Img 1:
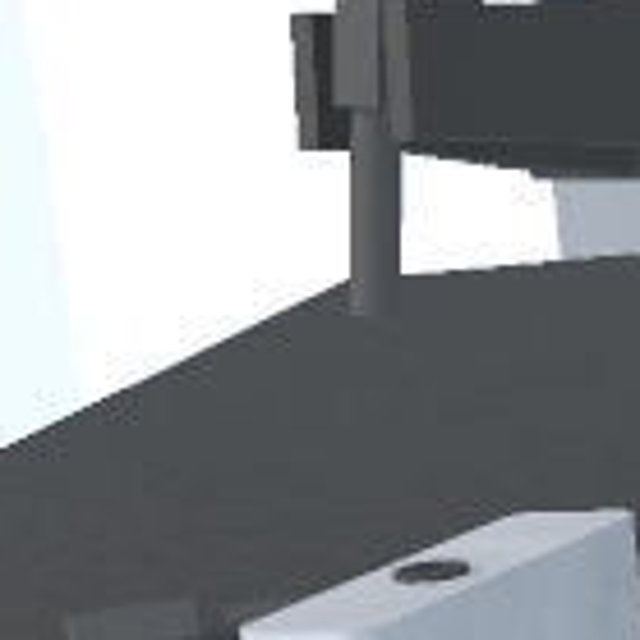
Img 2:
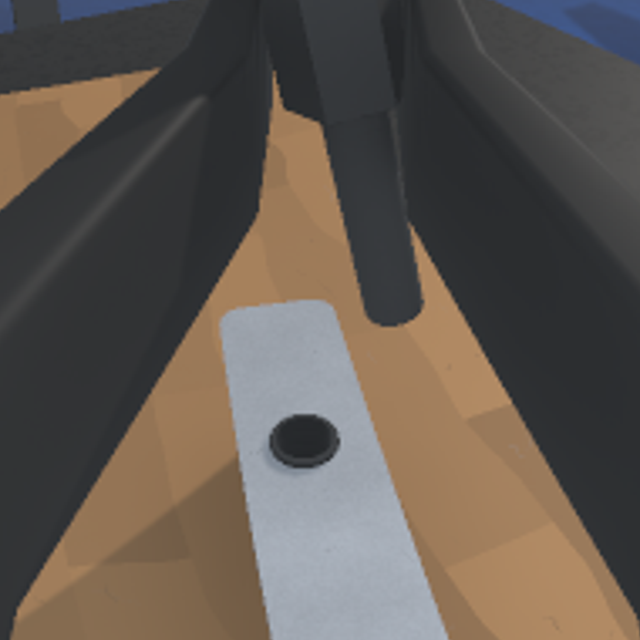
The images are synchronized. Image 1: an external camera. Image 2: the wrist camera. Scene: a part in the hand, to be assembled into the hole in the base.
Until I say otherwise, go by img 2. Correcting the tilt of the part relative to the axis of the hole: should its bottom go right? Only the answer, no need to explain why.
no

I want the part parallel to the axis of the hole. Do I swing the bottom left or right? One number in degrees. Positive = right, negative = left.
-10

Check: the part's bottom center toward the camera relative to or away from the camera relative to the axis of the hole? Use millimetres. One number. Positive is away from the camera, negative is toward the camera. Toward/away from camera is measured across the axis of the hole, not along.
-10.0

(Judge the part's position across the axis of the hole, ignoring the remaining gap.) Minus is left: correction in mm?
-15.0 mm

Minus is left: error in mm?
15.0 mm
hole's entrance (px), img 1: (430, 567)
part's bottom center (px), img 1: (374, 311)
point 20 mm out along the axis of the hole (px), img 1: (416, 449)
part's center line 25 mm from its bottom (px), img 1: (376, 165)
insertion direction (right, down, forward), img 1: [0.11, 0.97, 0.24]
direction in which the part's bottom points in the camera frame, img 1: [-0.03, 0.94, 0.34]
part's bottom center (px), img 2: (394, 306)
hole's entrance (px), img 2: (304, 437)
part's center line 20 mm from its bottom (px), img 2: (370, 195)
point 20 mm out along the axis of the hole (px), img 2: (299, 364)
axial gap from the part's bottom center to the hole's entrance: 41.8 mm
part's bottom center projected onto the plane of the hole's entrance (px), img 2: (388, 477)
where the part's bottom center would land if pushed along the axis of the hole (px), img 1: (404, 552)

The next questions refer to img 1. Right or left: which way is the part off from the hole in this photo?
It's off to the left.

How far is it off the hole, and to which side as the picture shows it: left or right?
4.1 mm to the left
